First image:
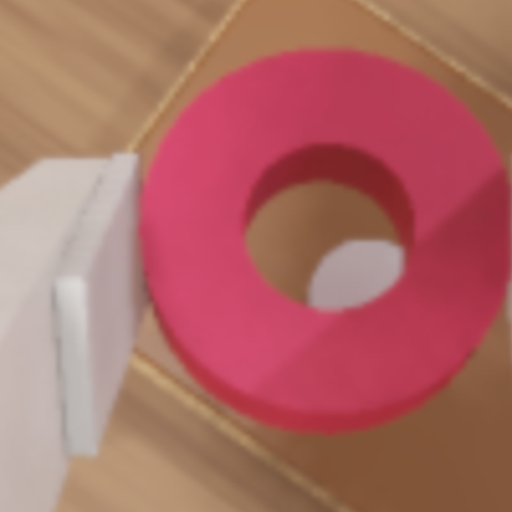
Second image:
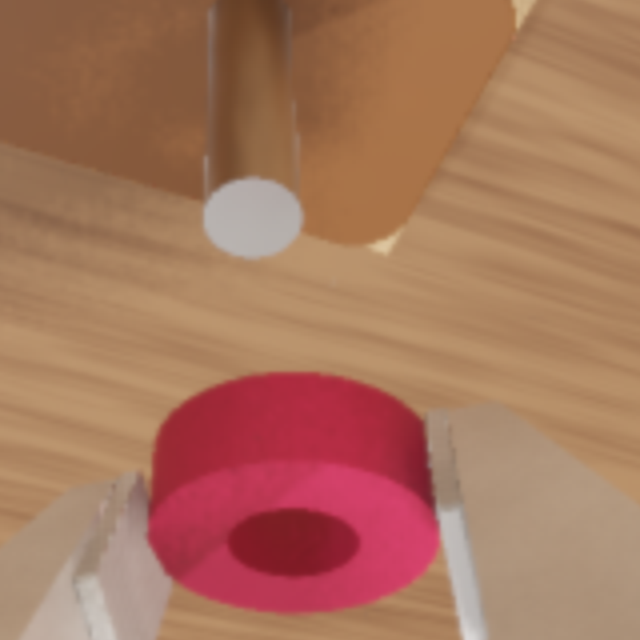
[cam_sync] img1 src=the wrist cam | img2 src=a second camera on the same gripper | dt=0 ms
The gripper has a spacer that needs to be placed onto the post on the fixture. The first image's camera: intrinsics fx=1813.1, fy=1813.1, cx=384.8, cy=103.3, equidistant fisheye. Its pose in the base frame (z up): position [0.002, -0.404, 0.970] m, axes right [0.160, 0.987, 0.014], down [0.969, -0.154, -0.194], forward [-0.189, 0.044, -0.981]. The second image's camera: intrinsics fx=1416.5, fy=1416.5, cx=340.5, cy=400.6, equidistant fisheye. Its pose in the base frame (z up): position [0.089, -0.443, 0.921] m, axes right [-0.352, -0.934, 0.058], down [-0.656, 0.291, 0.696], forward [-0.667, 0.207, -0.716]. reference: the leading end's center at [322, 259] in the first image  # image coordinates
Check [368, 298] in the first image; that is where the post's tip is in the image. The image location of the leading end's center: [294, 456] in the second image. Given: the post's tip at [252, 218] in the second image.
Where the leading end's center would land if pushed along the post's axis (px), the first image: [330, 303]
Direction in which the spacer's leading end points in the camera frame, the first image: [-0.09, 0.33, 0.94]
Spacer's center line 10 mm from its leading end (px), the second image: [293, 535]
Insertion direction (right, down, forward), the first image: [-0.01, 0.19, 0.98]
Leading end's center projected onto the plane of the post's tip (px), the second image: [282, 208]
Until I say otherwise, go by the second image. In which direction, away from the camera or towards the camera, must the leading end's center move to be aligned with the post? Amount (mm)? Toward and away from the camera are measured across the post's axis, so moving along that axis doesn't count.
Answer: Away, 1.5 mm
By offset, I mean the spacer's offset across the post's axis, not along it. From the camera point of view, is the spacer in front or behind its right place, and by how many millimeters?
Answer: In front, 1.5 mm
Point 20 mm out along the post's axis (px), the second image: [254, 317]
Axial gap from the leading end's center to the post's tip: 45.0 mm
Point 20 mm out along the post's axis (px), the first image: [369, 280]
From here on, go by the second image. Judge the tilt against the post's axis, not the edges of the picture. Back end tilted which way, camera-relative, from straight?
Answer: Away from the camera.
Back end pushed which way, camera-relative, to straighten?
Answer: Toward the camera.
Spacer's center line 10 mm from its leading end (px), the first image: [328, 228]
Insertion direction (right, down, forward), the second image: [-0.06, -0.70, 0.72]
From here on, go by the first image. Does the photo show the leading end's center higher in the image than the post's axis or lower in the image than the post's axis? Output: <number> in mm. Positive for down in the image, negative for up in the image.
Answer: 0.6
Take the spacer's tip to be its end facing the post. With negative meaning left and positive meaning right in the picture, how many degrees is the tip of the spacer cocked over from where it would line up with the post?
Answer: -4°
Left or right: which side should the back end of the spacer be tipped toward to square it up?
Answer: Left
